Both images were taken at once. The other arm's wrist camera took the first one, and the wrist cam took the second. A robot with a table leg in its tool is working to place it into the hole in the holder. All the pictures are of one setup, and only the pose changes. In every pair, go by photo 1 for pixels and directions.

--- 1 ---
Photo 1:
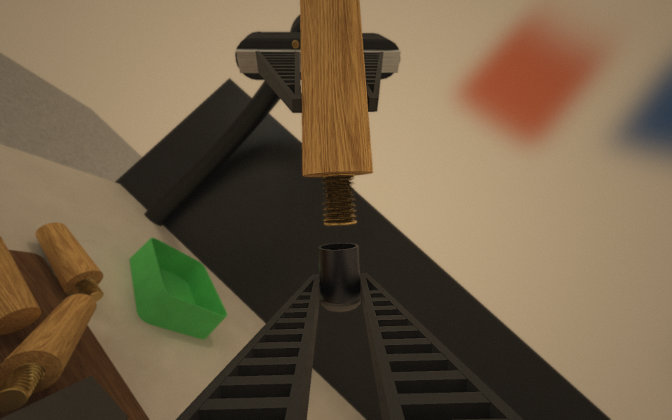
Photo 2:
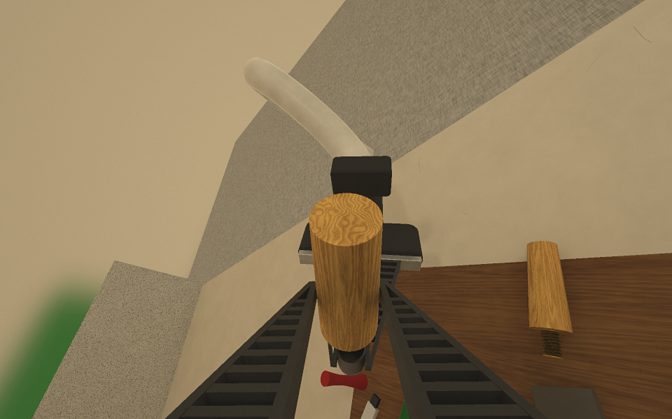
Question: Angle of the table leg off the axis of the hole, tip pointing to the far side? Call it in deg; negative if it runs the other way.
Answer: 0
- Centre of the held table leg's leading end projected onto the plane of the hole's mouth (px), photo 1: (341, 246)
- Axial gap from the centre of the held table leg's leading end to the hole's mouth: 10.8 mm

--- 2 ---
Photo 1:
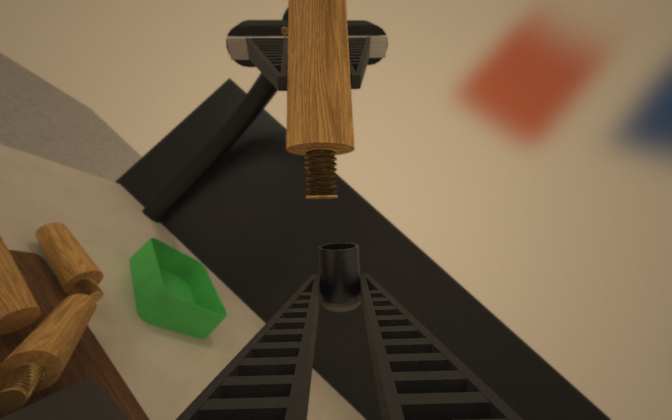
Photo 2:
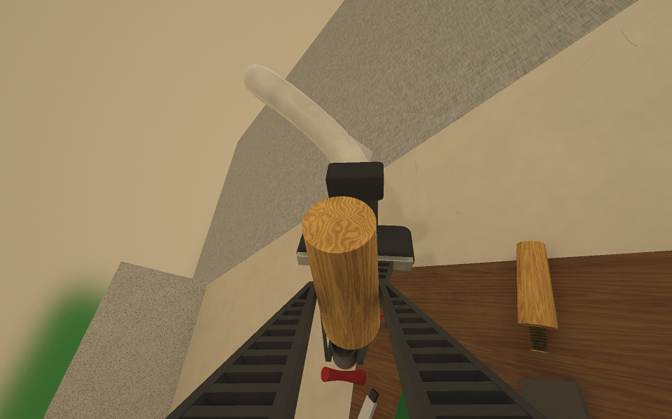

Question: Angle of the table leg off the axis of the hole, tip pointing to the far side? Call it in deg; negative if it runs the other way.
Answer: -2
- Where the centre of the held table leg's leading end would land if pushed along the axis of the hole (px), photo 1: (324, 246)
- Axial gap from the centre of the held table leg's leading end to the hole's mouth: 23.1 mm

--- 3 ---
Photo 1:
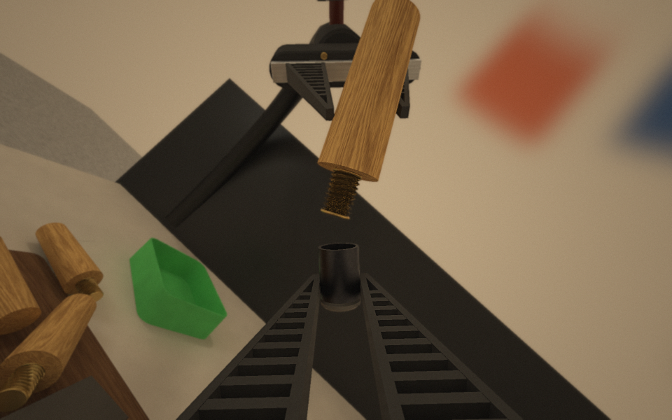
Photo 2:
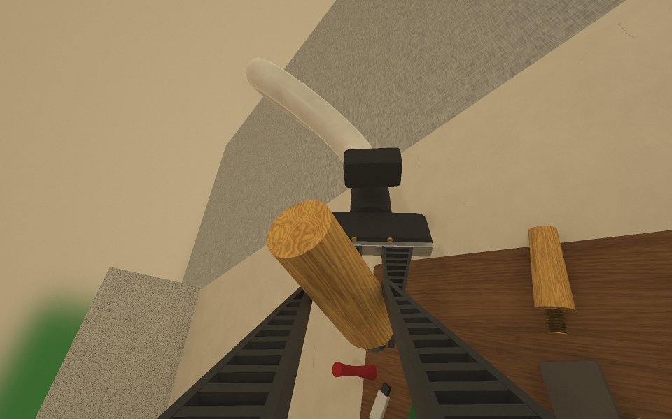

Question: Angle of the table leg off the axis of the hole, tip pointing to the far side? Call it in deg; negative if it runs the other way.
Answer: -3
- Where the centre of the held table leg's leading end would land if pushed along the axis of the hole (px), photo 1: (336, 242)
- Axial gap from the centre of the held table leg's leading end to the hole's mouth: 14.0 mm

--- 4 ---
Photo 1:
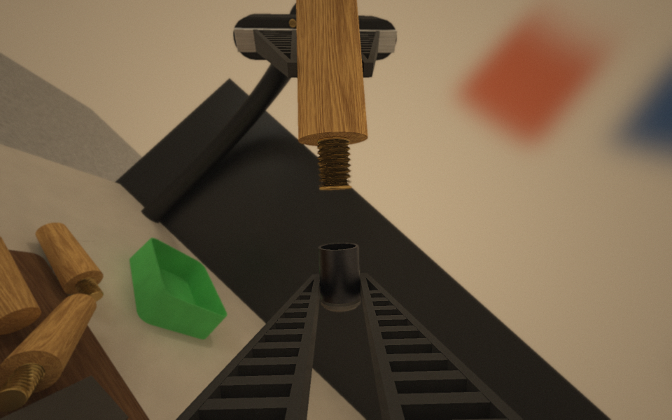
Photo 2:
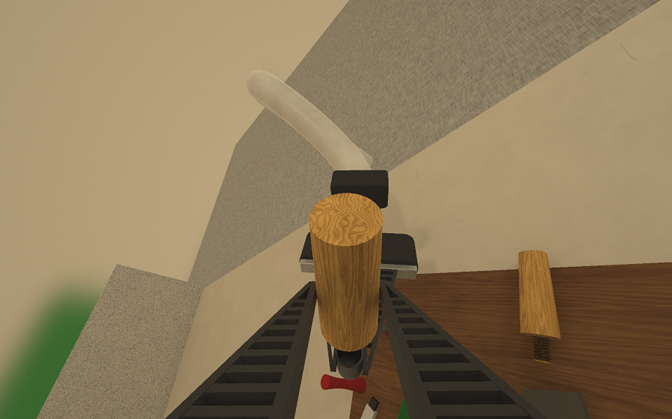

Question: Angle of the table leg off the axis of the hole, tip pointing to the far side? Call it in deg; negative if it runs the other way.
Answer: 0
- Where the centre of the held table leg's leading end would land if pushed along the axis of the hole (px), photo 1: (338, 246)
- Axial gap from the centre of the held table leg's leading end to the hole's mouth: 26.9 mm
